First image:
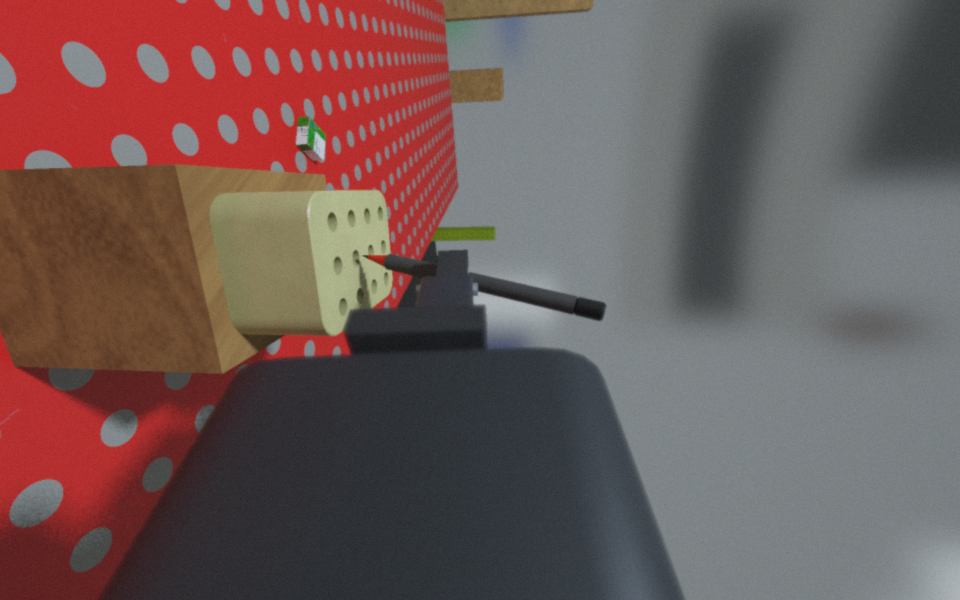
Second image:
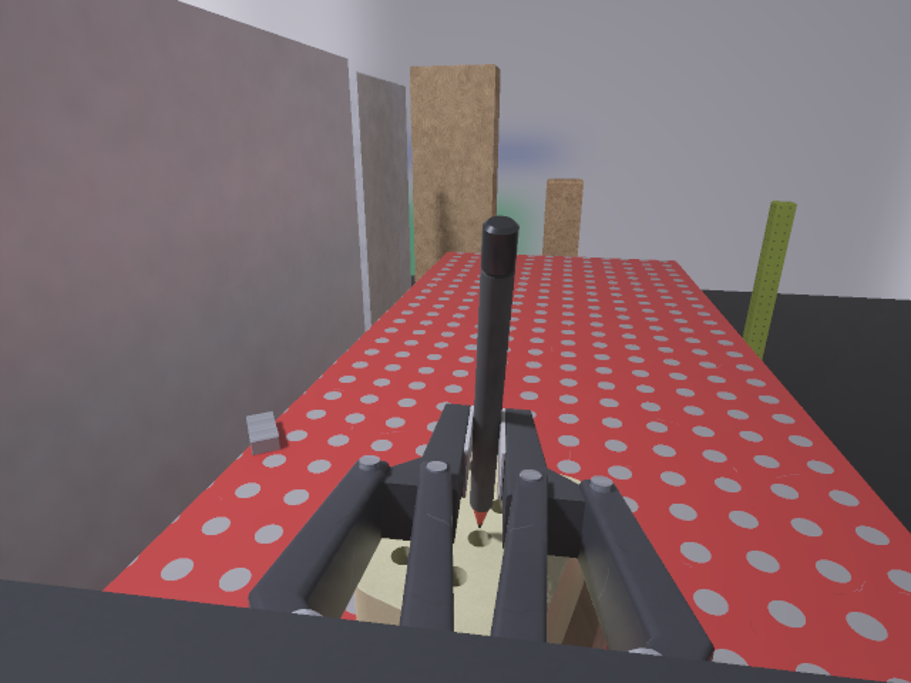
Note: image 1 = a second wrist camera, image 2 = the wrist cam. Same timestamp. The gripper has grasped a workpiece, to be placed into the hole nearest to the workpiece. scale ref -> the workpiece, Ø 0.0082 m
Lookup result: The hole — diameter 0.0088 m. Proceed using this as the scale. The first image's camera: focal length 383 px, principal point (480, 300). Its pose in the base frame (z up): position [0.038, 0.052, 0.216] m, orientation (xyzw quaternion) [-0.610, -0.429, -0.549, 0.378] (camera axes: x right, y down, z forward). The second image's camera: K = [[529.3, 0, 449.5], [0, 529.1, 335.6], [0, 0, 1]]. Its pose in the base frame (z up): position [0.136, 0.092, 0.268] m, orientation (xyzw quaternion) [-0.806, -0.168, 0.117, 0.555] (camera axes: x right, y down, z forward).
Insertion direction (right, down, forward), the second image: [0.00, 0.93, 0.36]
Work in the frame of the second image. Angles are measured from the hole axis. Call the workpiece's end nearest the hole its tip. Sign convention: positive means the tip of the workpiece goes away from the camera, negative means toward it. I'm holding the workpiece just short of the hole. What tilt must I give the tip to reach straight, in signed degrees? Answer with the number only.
-18
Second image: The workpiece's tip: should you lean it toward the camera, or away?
toward
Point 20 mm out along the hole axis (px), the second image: (480, 492)
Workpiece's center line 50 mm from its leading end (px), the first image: (448, 275)
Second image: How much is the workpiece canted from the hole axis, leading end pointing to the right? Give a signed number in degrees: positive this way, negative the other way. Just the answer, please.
-2
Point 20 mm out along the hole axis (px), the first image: (393, 258)
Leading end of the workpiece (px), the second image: (479, 527)
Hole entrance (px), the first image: (356, 258)
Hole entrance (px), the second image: (479, 538)
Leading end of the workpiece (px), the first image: (362, 255)
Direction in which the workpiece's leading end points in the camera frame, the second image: [0.00, 0.78, 0.63]
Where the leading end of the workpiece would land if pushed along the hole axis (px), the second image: (479, 533)
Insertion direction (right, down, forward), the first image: [-0.99, -0.01, 0.11]
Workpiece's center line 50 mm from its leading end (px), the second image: (485, 438)
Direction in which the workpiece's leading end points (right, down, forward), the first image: [-0.92, -0.23, 0.33]
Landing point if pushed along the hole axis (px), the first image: (357, 255)
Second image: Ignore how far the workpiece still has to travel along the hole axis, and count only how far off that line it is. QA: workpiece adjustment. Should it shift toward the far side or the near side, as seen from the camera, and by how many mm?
Near side, 2.3 mm
